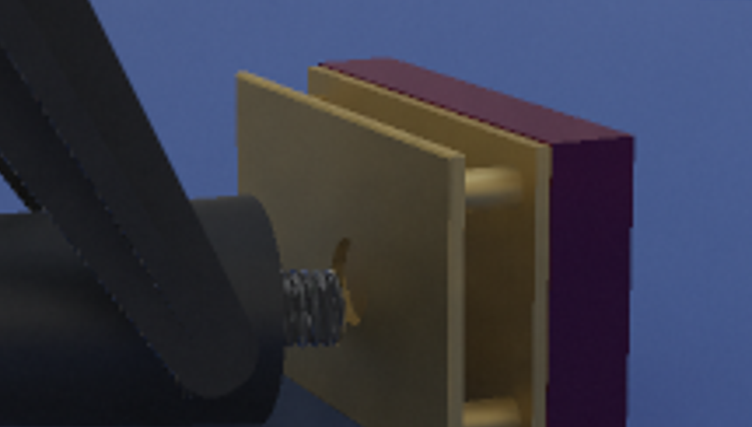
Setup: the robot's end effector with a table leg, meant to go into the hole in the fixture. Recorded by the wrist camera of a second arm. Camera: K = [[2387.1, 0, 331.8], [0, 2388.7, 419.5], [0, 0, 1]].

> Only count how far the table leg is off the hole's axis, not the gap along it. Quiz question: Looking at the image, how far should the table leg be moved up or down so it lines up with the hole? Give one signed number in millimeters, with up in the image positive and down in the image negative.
+3 mm
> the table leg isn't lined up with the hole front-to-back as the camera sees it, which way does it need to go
forward, toward the camera
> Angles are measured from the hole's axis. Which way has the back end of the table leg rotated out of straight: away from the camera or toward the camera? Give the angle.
Away from the camera, 4°
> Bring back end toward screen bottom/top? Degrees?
Toward screen bottom, 4°
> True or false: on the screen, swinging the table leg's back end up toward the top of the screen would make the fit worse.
True
